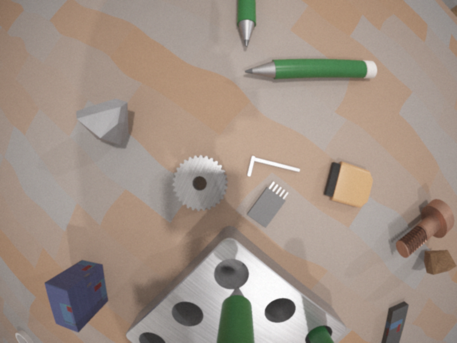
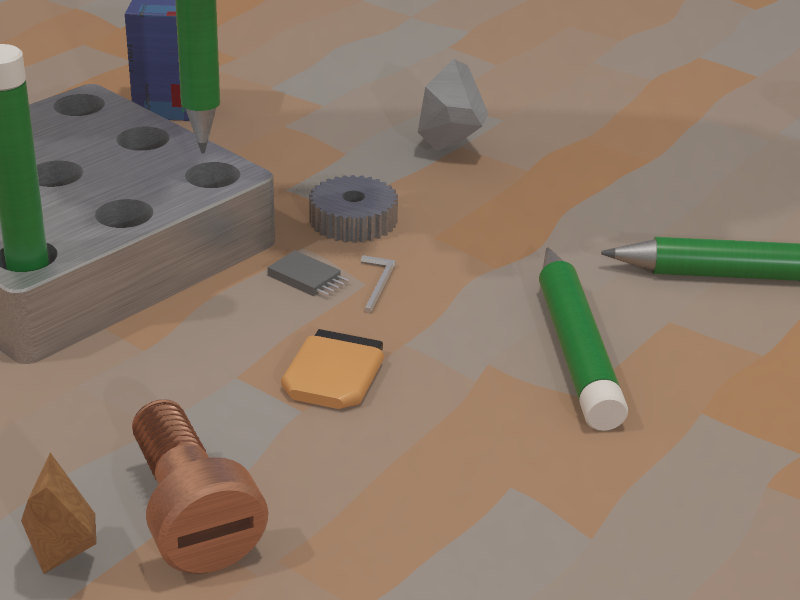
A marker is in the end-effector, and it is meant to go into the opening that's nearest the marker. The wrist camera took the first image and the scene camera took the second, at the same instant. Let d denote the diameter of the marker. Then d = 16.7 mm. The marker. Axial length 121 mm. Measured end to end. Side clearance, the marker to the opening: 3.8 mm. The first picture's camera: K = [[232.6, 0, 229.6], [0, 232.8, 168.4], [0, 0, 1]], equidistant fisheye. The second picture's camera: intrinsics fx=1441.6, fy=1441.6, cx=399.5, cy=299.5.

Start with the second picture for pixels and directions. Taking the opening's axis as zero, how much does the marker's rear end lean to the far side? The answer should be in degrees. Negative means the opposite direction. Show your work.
Leading end at [203, 152]
50 mm back along its center line: [197, 44]
If it were straight, that would be at [197, 46]
The difference has a component of 1.7 px to the far side
At about 0.96 px/mm, that's 1.7 / 0.96 = 1.8 mm
Its rear end leans asin(1.8 / 50) = 2° that way, so its leading end points to the near side
Answer: 2
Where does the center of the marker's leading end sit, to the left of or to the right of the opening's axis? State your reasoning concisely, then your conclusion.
Leading end at [203, 152], opening at [212, 174]
Gap along the axis ≈ 12.9 mm
Pushed straight in, it lands at [204, 178]
Its miss has a component of 8.5 px left
Scale that way ≈ 2.27 px/mm
Offset = 8.5 / 2.27 = 3.7 mm
Answer: Left
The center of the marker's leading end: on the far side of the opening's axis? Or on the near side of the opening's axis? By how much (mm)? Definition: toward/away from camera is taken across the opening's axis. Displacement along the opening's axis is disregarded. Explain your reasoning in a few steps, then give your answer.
The second picture: leading end at [203, 152], opening at [212, 174]
The first picture: leading end at [237, 287], opening at [231, 274]
Let g be the gap along the axis, d the offset away from the second picture's camera, and s the offset to the right in the second picture
s ≈ -3.7 mm
In the second picture it looks 9.8 mm out along the axis: 0.88 g + 0.48 d = 9.8
In the first picture it looks 3.7 mm across the axis (right is positive): -0.99 d - 0.15 s = 3.7
Solving: g = 12.9 mm, d = -3.2 mm
Answer: 3.2 mm to the near side
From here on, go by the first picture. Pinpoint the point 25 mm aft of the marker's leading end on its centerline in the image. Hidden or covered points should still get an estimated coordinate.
[236, 308]
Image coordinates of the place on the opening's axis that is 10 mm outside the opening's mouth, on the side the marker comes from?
[231, 281]
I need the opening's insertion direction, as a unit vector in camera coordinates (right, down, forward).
[0.01, 0.00, 1.00]
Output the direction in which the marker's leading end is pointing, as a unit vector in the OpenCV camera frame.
[0.04, 0.00, 1.00]
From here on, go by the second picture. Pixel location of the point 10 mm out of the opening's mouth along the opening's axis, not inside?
[211, 154]
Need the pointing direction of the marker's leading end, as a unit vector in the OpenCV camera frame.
[-0.03, 0.85, 0.52]
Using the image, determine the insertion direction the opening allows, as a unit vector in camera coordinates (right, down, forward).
[-0.03, 0.83, 0.55]
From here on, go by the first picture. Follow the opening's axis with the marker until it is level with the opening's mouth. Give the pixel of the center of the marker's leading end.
[236, 278]
